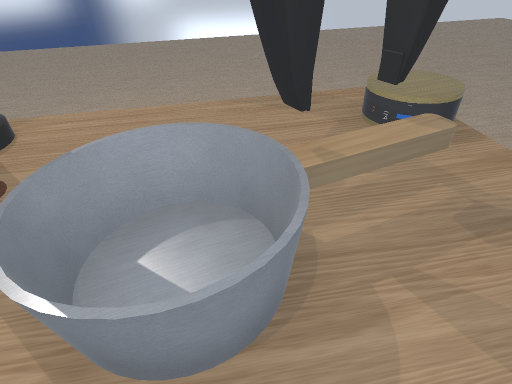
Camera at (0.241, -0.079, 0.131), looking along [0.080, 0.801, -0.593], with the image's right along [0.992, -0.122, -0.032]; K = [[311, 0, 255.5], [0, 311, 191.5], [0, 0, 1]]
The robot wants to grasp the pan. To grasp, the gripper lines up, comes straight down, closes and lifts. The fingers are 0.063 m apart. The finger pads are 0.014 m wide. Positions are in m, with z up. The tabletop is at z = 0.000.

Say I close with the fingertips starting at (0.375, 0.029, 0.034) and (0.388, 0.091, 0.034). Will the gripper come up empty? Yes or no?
Yes
